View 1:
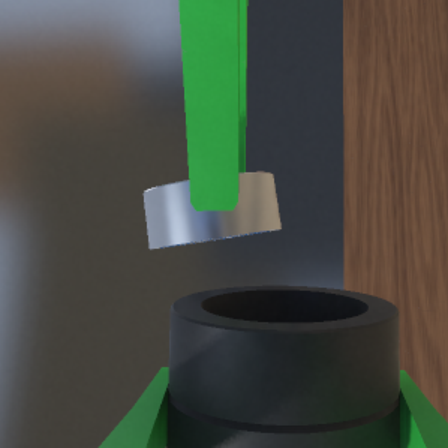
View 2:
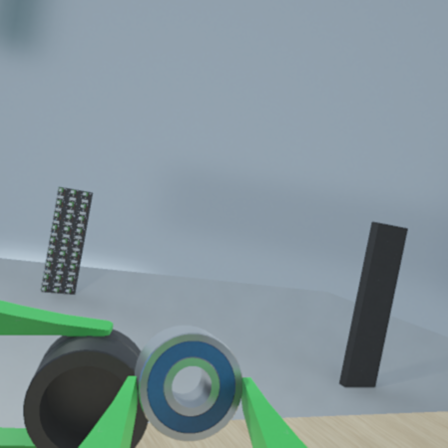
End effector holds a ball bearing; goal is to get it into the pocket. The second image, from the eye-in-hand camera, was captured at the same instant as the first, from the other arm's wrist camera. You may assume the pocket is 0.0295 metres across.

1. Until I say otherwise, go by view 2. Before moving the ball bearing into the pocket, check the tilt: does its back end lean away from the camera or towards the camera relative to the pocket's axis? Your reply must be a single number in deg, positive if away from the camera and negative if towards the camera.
-10

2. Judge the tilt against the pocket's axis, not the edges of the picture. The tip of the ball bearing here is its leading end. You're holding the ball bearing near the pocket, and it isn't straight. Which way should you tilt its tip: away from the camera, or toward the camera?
toward
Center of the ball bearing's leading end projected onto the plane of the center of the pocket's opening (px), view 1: (215,276)
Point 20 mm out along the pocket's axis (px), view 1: (285,189)
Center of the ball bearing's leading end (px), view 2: (183,374)
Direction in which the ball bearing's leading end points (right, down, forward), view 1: [0.15, 0.97, -0.20]
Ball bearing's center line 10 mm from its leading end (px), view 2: (190,384)

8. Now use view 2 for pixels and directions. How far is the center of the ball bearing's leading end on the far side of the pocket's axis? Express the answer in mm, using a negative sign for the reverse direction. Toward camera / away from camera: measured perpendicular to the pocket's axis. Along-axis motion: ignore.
-16

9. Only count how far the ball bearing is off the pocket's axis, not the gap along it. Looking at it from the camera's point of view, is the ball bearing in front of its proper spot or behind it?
front
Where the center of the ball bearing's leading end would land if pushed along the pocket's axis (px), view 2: (180,363)

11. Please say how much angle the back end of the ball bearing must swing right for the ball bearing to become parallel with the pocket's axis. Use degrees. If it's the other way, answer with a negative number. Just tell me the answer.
-5

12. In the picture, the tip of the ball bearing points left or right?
left
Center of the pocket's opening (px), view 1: (284,304)
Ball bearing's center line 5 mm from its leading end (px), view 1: (213,216)
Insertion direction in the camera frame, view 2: [-0.06, -0.09, 0.99]
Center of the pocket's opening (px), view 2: (86,411)
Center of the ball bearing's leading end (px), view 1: (216,239)
